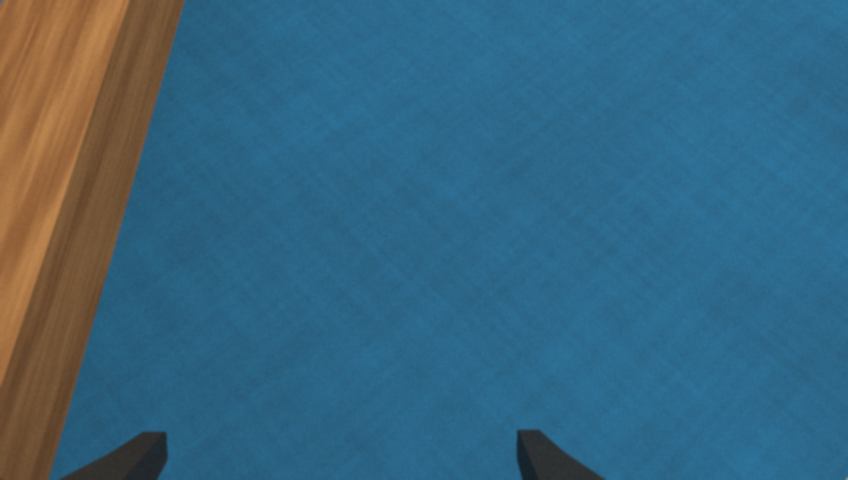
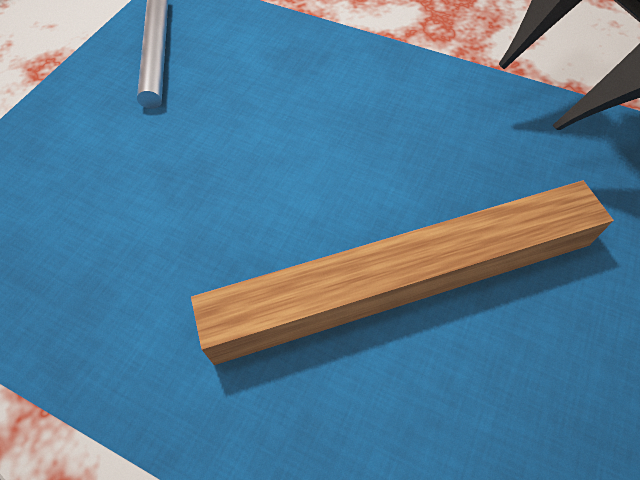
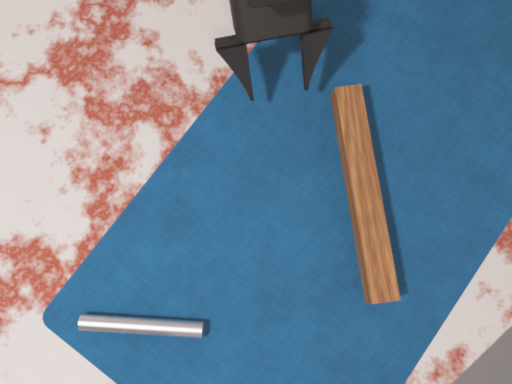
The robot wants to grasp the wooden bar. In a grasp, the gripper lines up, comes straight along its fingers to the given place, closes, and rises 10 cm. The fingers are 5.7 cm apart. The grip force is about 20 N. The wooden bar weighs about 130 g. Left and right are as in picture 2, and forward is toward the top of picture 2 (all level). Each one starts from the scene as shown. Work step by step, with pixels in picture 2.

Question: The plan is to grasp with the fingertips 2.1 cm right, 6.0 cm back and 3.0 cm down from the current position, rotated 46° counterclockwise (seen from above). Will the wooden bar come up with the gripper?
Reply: Open fingertips: [518, 186] and [610, 212]
Their height above the table: 1.0 cm
Way in: clear.
The fingers overlap it by 0.5 cm from their tips.
They meet a corner or a slope.
That's too steep for friction to hold.
Answer: No.

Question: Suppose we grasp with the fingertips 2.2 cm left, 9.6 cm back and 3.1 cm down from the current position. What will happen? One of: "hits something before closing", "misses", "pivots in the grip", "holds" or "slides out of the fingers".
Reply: Open fingertips: [481, 213] and [534, 290]
Their height above the table: 0.9 cm
Way in: clear.
The fingers overlap it by 2.9 cm from their tips.
Width at the pads: 3.1 cm
Once gripped, the pads press on it about 5° from head-on.
Weight: about 130 g
Center of mass: [406, 269]
The pads can hold that.
Answer: holds

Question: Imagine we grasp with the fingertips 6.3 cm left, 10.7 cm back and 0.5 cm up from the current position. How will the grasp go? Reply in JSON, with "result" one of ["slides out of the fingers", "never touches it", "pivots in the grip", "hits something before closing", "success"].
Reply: Open fingertips: [429, 193] and [484, 280]
Their height above the table: 4.6 cm
Way in: clear.
Between the pads: nothing. They close 1.9 cm short of it.
Answer: {"result": "never touches it"}

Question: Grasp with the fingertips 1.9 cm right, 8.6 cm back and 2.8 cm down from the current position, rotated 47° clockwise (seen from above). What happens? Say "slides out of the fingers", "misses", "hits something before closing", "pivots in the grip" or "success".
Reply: Open fingertips: [564, 271] and [582, 197]
Their height above the table: 1.3 cm
Way in: clear.
The fingers overlap it by 2.2 cm from their tips.
They meet a corner or a slope.
That's too steep for friction to hold.
Answer: slides out of the fingers

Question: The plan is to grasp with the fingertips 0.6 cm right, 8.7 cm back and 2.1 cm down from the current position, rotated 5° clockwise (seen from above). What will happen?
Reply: Open fingertips: [531, 190] and [583, 268]
Their height above the table: 1.9 cm
Way in: clear.
The fingers overlap it by 1.6 cm from their tips.
Width at the pads: 2.9 cm
Once gripped, the pads press on it head-on.
Weight: about 130 g
Center of mass: [406, 269]
The pads can hold that.
Answer: It's held firmly, and lifts cleanly.

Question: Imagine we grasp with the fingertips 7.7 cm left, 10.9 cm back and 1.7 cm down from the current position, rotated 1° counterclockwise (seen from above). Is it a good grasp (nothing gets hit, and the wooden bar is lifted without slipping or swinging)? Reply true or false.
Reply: Open fingertips: [397, 220] and [447, 302]
Their height above the table: 2.4 cm
Way in: clear.
The fingers overlap it by 0.9 cm from their tips.
Width at the pads: 3.0 cm
Once gripped, the pads press on it about 5° from head-on.
Weight: about 130 g
Center of mass: [406, 269]
The pads can hold that.
Answer: true

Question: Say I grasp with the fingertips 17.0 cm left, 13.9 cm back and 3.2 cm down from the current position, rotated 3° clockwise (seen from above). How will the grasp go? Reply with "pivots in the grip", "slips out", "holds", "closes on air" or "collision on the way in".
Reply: Open fingertips: [244, 277] and [270, 368]
Their height above the table: 0.8 cm
Way in: clear.
The fingers overlap it by 3.0 cm from their tips.
Width at the pads: 2.9 cm
Once gripped, the pads press on it head-on.
Weight: about 130 g
Center of mass: [406, 269]
The pads can hold that.
Answer: holds

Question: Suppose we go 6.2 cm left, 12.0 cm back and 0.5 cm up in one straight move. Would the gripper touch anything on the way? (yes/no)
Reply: Path of the gripper's tip: [527, 96] to [459, 258]
Height above the table: 4.0 cm to 4.5 cm
Nothing is in the way.
Answer: no
